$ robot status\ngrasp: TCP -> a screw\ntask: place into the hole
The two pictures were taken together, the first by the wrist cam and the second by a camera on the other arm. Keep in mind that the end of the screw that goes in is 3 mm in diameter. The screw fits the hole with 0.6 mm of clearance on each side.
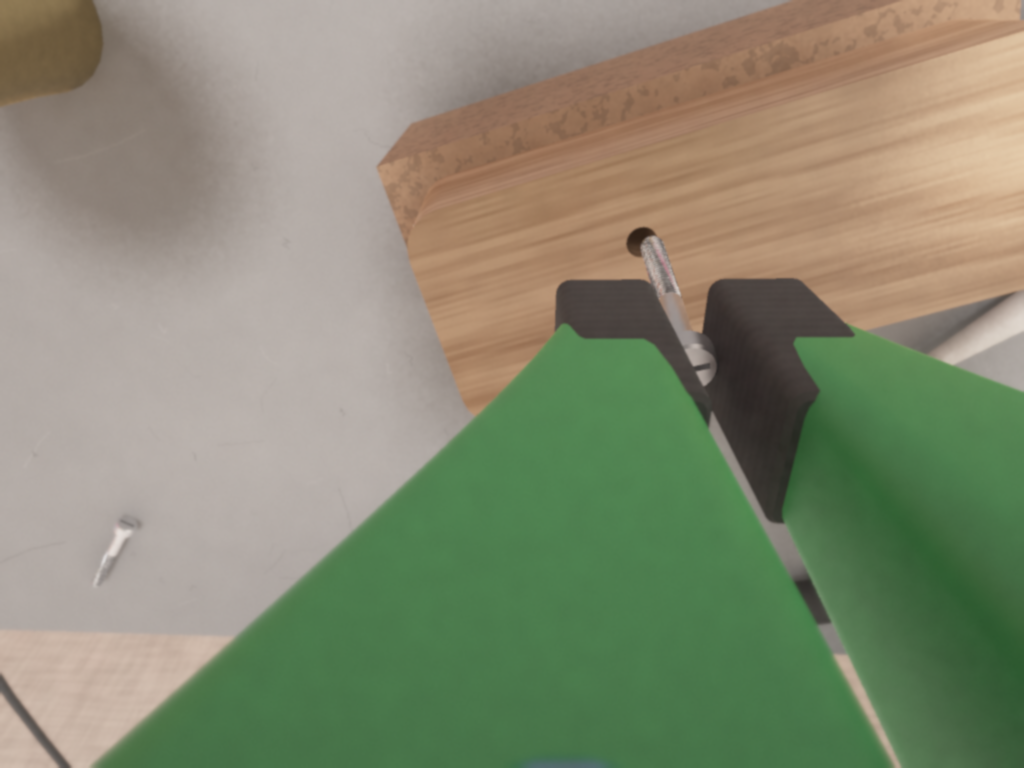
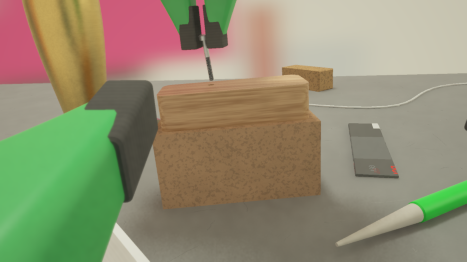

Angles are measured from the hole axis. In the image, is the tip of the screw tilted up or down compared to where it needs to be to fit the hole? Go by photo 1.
up
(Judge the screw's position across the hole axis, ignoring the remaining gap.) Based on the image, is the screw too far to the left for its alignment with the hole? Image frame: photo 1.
No
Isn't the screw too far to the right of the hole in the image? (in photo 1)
Yes
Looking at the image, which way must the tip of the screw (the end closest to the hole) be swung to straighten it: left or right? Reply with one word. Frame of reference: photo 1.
left
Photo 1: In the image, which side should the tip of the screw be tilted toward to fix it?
Left
